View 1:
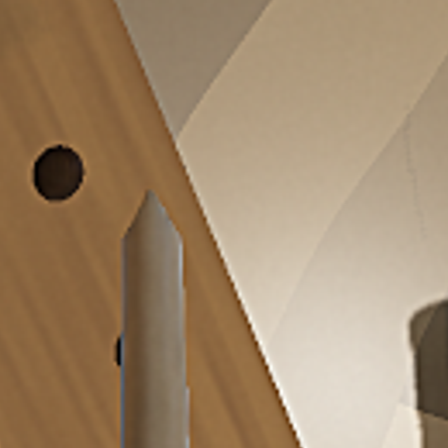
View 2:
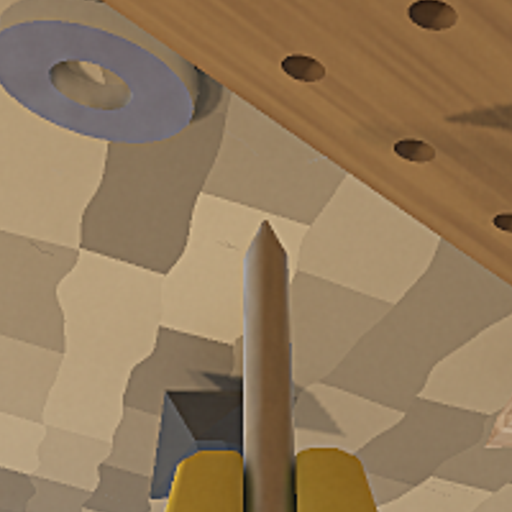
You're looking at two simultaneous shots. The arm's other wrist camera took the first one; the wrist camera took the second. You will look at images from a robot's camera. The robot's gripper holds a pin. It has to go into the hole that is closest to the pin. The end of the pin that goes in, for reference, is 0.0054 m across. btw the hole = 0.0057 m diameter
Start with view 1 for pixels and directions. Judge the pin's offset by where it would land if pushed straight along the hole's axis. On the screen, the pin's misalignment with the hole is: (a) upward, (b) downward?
(a) upward
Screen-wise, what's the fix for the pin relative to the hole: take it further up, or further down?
Take it further down on the screen.
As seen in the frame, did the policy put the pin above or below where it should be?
Above
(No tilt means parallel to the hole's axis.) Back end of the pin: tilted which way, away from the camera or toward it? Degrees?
Toward the camera, 11.6°
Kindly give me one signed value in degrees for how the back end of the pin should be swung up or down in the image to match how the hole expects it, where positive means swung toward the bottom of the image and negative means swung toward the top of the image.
-30.7°
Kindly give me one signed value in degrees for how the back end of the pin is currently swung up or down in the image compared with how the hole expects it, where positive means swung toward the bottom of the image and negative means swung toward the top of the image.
+30.7°
